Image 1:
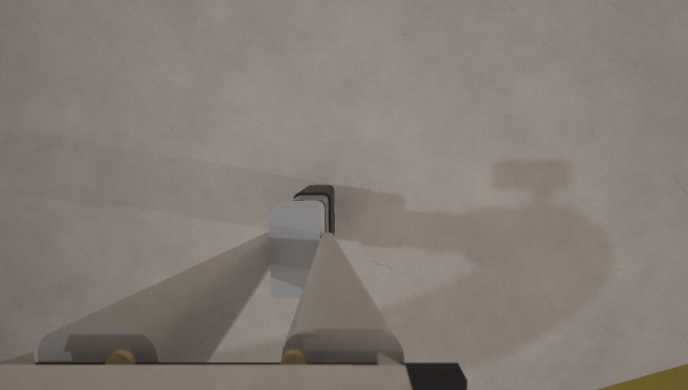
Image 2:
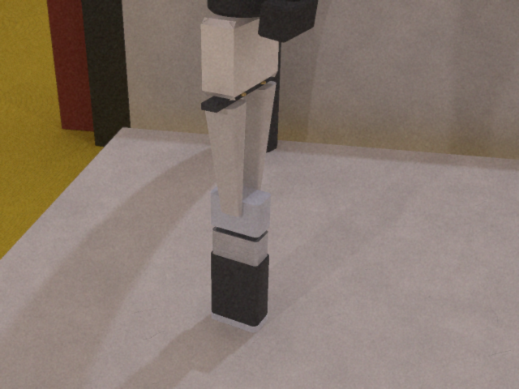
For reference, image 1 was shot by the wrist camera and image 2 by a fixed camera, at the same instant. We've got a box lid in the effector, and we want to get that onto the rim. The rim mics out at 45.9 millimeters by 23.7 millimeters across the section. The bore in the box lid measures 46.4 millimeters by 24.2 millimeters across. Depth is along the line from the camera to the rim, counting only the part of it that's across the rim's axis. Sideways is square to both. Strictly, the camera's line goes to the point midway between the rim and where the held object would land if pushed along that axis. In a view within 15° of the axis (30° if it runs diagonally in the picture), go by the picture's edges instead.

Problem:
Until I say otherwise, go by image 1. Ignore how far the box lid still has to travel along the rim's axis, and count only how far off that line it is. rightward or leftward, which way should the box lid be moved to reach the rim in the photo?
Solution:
rightward
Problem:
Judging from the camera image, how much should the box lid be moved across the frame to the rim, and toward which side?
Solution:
1 mm toward the right
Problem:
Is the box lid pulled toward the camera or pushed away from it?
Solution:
pushed
